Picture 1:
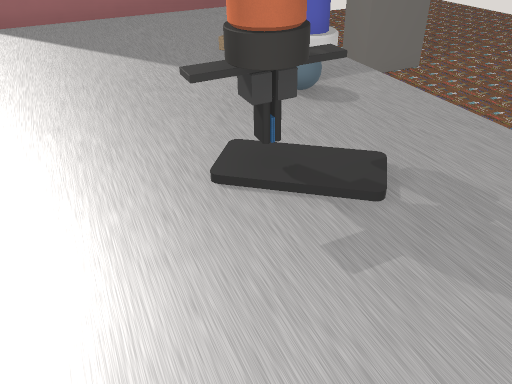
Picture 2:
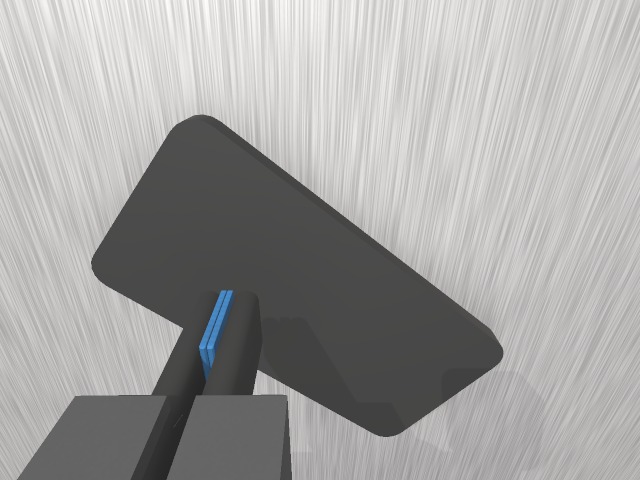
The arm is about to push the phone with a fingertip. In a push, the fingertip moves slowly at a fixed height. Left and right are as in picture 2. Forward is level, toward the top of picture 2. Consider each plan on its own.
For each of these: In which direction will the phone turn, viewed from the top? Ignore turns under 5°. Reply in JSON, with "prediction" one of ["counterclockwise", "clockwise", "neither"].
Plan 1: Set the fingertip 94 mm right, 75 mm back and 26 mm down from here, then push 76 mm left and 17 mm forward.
{"prediction": "clockwise"}
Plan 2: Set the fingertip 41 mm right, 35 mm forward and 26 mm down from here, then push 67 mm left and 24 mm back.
{"prediction": "counterclockwise"}
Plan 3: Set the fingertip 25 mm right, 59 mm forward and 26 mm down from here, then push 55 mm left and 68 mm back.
{"prediction": "counterclockwise"}
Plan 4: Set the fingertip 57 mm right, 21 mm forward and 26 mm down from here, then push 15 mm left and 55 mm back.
{"prediction": "clockwise"}
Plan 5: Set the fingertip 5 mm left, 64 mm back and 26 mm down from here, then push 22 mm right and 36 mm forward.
{"prediction": "neither"}
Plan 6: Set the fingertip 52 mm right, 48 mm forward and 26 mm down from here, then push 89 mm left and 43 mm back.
{"prediction": "counterclockwise"}
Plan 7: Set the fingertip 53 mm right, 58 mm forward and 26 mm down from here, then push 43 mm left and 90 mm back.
{"prediction": "counterclockwise"}
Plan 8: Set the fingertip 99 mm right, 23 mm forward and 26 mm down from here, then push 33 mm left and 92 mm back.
{"prediction": "clockwise"}
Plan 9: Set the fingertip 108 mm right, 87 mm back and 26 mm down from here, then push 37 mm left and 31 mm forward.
{"prediction": "neither"}
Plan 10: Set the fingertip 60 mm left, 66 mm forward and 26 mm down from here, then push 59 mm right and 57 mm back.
{"prediction": "neither"}
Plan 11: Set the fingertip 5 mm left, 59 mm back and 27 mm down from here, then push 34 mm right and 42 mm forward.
{"prediction": "counterclockwise"}
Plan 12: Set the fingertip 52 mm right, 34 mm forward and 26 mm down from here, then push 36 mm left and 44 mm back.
{"prediction": "counterclockwise"}
